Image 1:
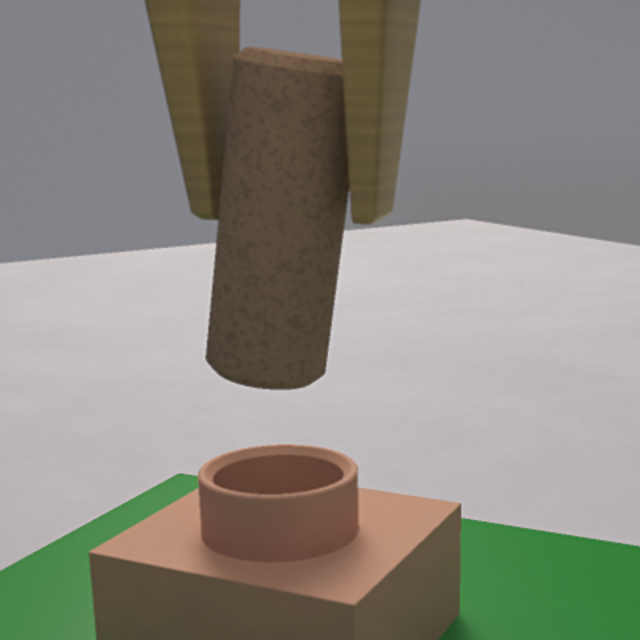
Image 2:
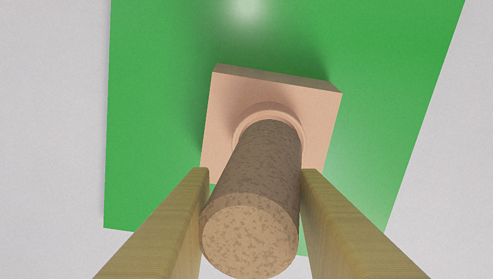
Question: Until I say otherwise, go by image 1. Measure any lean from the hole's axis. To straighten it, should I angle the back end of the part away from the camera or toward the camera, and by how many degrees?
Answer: Away from the camera, 4 degrees
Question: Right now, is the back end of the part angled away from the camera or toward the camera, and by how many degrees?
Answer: Toward the camera, 4 degrees
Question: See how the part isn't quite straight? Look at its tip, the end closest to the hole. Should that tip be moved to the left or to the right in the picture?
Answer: Right
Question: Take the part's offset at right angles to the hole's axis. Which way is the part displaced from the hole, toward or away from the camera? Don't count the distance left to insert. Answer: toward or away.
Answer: toward
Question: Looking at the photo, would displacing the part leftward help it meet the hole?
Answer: No
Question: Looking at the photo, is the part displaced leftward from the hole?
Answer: Yes
